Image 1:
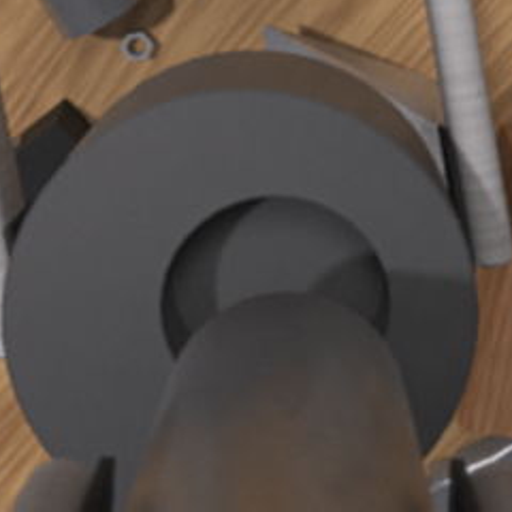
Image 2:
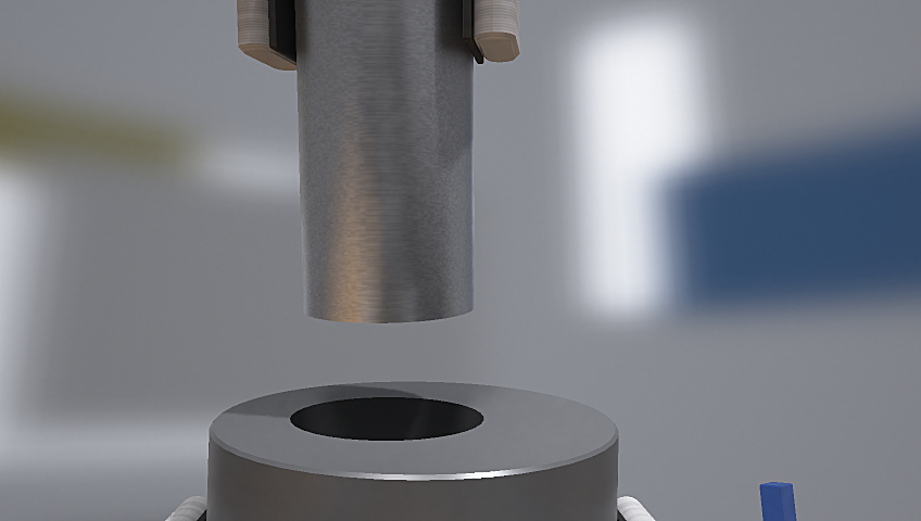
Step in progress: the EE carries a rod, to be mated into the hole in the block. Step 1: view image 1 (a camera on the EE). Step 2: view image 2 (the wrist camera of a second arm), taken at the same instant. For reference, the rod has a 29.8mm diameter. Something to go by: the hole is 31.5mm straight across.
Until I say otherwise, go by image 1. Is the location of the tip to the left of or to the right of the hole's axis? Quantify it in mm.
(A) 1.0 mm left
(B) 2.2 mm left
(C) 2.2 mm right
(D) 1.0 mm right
C

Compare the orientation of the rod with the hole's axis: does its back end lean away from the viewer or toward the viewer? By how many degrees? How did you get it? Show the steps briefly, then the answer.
If it were straight, the rod would be seen about 26° from end-on
It's seen about 19° from end-on
Its back end leans 26 - 19 = 7° toward the viewer, so its tip points away from the viewer
Answer: Toward, 7°

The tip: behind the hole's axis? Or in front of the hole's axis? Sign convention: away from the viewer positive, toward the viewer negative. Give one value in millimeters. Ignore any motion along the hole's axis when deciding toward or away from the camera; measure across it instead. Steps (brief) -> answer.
Image 1: tip at (285, 411), hole at (275, 307)
Image 2: tip at (390, 307), hole at (388, 415)
Let g be the gap along the axis, d the offset away from image 1's camera, and s the offset to the right in image 1
s ≈ 2.2 mm
In image 1 it looks 12.4 mm out along the axis: 0.36 g + 0.93 d - 0.02 s = 12.4
In image 2 it looks 18.6 mm out along the axis: 0.98 g + 0.21 d + 0.06 s = 18.6
Solving: g = 17.4 mm, d = 6.6 mm
Answer: 6.6
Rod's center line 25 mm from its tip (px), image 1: (282, 494)
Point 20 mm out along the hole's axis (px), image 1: (270, 368)
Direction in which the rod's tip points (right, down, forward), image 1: [-0.07, -0.01, 1.00]
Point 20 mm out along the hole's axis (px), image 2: (391, 294)
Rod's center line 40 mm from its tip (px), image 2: (386, 76)
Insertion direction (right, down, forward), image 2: [-0.02, 1.00, -0.02]
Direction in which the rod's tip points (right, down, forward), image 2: [0.00, 1.00, 0.09]
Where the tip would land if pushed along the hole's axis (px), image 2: (387, 406)
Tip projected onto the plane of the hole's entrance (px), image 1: (288, 353)

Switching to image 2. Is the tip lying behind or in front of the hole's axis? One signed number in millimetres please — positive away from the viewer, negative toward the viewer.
6.9

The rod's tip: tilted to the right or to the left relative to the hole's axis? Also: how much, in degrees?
Right, 2°
